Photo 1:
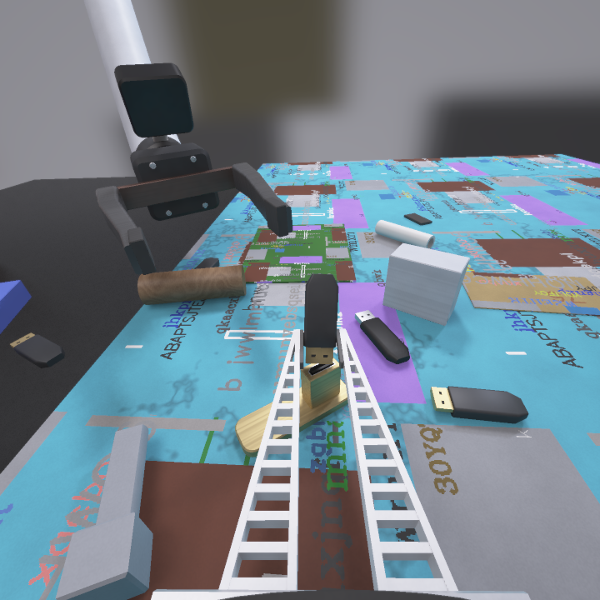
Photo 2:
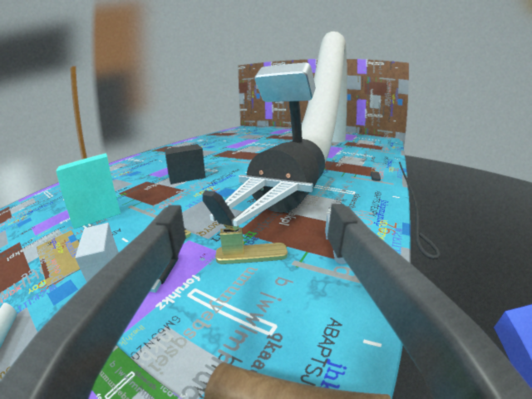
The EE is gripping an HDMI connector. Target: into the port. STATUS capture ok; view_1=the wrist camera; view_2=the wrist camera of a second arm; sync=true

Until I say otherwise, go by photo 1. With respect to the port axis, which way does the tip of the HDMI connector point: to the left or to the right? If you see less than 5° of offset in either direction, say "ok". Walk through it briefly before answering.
Tip at (318, 362)
30 mm back along its center line: (321, 305)
If it were straight, that would be at (318, 317)
The difference has a component of 2.6 px to the right
At about 2.07 px/mm, that's 2.6 / 2.07 = 1.3 mm
Its rear end leans asin(1.3 / 30) = 2° that way, so its tip points to the left
Answer: ok
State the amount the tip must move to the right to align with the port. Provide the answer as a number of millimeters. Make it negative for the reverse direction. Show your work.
Tip at (318, 362), port at (320, 366)
Gap along the axis ≈ 3.2 mm
Pushed straight in, it lands at (318, 366)
Its miss has a component of 1.9 px to the left
Scale that way ≈ 1.91 px/mm
Offset = 1.9 / 1.91 = 1.0 mm
Answer: 1.0
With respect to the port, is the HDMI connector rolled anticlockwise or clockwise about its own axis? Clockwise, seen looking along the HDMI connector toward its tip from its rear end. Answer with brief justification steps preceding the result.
Across its tip, its midline runs from (305, 362) to (332, 363)
Matched to the port, that would run from (307, 364) to (329, 360)
So it's rolled about 32° clockwise
Answer: clockwise
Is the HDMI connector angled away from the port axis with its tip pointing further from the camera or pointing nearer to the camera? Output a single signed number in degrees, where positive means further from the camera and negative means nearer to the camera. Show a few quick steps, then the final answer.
If it were straight, the HDMI connector would be seen about 43° from end-on
It's seen about 71° from end-on
Its rear end leans 71 - 43 = 28° further from the camera, so its tip points nearer to the camera
Answer: -28
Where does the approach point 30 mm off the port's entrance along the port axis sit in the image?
(320, 322)
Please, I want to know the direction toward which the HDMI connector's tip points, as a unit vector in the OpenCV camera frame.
[-0.03, 0.99, 0.12]
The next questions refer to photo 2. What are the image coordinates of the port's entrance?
(231, 230)
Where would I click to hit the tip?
(231, 227)
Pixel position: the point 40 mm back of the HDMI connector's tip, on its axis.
(211, 198)
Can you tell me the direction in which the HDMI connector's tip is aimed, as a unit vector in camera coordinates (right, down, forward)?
[0.28, 0.64, 0.71]
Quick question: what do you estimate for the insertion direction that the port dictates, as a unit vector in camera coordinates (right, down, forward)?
[0.03, 0.91, 0.40]
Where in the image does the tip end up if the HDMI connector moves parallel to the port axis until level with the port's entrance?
(232, 230)
